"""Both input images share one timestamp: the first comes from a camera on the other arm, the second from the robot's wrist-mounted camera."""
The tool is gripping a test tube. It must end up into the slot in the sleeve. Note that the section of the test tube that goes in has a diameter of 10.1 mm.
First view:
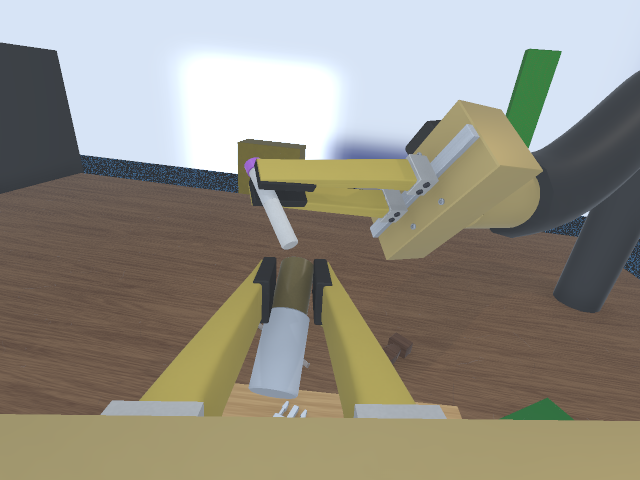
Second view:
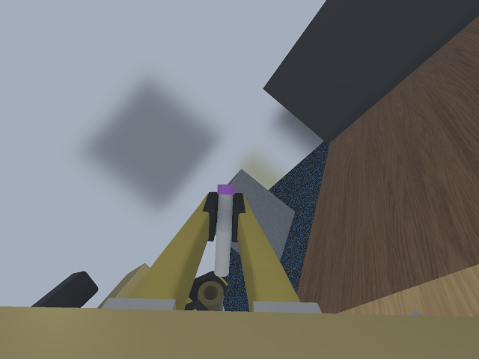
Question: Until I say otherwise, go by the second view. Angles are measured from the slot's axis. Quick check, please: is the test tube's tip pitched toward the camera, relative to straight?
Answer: Yes
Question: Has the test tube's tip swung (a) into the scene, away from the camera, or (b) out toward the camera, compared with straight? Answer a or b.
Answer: b
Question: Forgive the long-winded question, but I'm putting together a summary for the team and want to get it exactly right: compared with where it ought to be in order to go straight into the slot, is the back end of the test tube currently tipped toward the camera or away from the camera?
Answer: Away
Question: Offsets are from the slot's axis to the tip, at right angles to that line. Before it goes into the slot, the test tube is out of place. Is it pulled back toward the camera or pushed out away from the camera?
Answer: Pushed out
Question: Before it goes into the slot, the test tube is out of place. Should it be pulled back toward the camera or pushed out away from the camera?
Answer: Pulled back
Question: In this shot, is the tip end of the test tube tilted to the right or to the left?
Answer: It's tilted to the left.
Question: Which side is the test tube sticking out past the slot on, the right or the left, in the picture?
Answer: right
